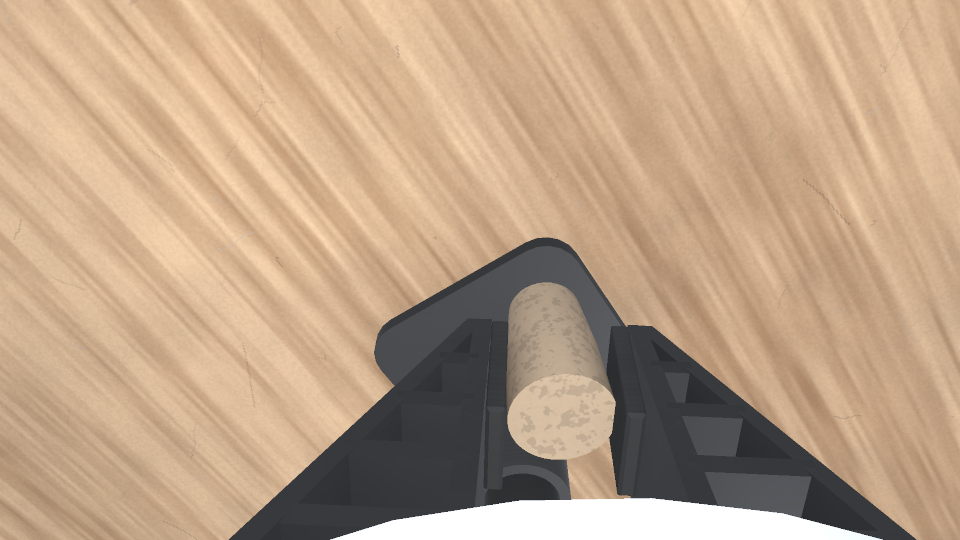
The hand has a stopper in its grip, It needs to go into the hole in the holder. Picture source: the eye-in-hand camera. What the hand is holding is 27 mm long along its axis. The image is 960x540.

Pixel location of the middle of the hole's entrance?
[521, 502]
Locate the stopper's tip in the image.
[544, 312]
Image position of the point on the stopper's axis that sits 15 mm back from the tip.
[553, 367]
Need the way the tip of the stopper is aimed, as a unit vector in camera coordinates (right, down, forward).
[-0.03, -0.50, 0.87]
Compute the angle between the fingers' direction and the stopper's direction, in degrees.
6
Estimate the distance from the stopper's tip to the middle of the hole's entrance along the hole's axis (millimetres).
3.8
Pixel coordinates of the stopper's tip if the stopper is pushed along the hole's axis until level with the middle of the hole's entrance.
[543, 301]
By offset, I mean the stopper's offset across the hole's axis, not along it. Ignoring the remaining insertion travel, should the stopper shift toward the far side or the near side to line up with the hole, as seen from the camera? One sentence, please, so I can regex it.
It should shift toward the far side.
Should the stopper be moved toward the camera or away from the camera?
away from the camera
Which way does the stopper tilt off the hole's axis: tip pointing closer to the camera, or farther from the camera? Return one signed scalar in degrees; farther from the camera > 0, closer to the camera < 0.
-2
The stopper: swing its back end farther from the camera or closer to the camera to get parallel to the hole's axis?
closer
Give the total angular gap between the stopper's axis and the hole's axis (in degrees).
3
